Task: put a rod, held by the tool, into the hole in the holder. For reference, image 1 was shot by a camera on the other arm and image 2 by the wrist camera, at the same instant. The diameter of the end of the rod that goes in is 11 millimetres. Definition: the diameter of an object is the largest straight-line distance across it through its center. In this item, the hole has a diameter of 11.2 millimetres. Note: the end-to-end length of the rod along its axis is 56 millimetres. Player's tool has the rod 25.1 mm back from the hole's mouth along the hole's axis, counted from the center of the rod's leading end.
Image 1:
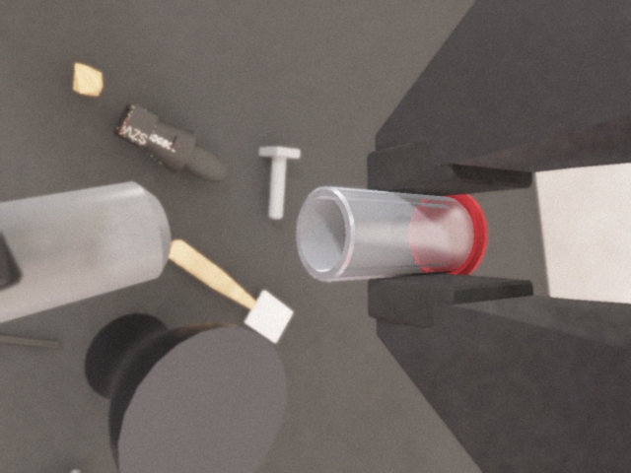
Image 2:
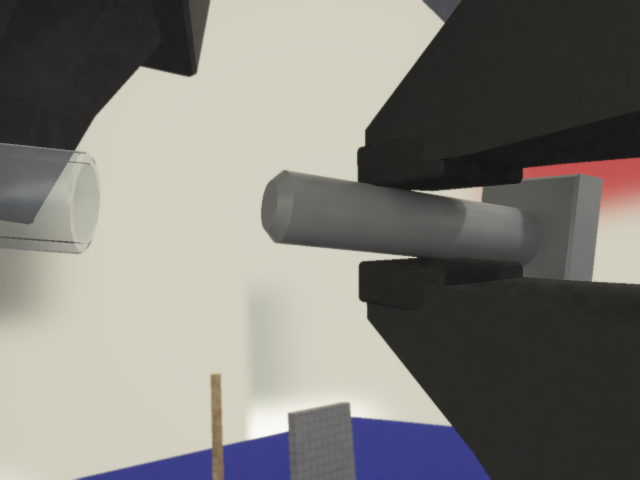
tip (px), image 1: [157, 227]
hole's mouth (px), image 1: [321, 233]
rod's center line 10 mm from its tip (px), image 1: [61, 248]
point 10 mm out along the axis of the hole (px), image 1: [263, 233]
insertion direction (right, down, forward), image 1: [0.80, 0.01, 0.60]
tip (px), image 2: [268, 205]
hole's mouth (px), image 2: [86, 203]
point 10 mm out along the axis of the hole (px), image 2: [161, 210]
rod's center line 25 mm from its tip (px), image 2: [410, 223]
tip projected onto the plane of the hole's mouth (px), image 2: [87, 188]
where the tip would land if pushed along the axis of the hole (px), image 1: [330, 230]
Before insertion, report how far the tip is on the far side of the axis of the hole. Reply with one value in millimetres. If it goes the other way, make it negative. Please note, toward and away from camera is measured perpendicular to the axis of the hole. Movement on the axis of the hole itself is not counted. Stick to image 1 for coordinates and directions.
-2.1
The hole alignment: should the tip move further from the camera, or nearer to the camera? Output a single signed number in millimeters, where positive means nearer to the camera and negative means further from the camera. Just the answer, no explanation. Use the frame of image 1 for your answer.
-2.1
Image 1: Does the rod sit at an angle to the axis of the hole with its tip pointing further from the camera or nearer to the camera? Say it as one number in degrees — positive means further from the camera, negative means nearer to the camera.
1
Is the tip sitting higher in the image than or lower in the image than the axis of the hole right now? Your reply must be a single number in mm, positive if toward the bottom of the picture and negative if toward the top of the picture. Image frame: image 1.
-0.6
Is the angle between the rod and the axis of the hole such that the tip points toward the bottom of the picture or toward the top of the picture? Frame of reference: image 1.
up
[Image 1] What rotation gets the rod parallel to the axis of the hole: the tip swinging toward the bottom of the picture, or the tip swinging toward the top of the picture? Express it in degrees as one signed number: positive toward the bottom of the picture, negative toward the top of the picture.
14
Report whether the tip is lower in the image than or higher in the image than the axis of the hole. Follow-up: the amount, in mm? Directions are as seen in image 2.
higher, 2.2 mm
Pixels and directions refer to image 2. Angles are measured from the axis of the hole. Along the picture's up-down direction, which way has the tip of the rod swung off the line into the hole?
Upward
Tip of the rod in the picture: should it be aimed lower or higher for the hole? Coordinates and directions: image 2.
lower
